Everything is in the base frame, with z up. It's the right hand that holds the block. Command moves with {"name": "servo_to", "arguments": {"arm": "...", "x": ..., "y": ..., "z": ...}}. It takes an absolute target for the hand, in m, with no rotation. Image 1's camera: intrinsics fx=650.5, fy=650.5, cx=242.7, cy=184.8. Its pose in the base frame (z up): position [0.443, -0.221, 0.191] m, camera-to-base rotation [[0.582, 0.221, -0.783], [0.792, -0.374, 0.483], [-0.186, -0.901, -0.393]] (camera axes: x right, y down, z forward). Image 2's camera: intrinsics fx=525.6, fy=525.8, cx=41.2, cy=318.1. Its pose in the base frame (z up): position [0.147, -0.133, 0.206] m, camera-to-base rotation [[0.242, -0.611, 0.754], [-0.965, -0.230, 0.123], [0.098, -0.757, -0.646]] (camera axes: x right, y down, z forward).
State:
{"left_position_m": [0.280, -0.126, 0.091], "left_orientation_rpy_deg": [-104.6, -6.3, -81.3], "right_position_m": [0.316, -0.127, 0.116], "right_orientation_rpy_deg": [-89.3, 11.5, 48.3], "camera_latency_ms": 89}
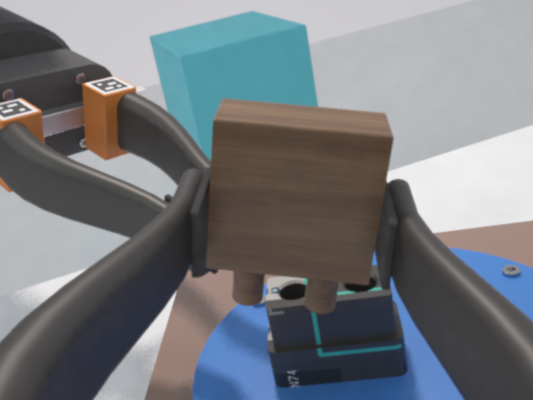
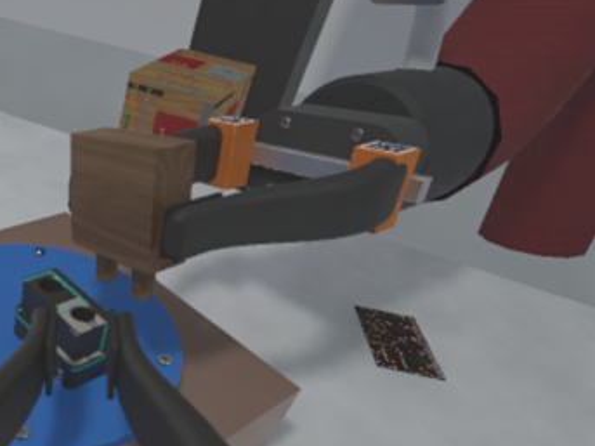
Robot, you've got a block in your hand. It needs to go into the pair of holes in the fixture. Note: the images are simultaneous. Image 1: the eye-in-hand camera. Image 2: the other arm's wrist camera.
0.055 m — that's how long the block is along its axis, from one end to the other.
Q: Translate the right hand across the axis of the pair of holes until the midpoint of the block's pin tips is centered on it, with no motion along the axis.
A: {"name": "servo_to", "arguments": {"arm": "right", "x": 0.311, "y": -0.107, "z": 0.116}}
